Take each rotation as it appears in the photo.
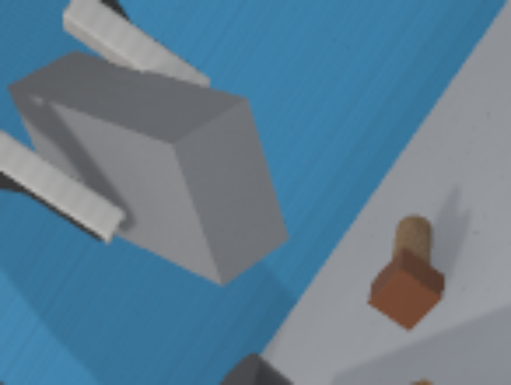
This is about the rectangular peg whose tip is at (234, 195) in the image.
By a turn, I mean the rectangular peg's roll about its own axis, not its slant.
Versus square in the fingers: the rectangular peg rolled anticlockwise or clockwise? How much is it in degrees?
28° clockwise
